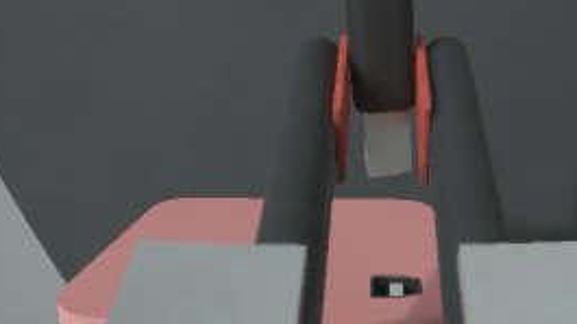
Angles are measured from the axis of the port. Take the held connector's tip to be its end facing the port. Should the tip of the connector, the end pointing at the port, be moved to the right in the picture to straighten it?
No
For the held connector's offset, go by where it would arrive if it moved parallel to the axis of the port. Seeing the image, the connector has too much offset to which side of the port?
The left
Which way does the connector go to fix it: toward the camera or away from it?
Toward the camera, 4 mm.
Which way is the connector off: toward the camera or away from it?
Away from the camera, 4 mm.
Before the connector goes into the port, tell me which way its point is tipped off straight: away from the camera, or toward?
Away
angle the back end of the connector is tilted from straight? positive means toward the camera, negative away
+14°
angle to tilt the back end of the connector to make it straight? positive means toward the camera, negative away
-14°
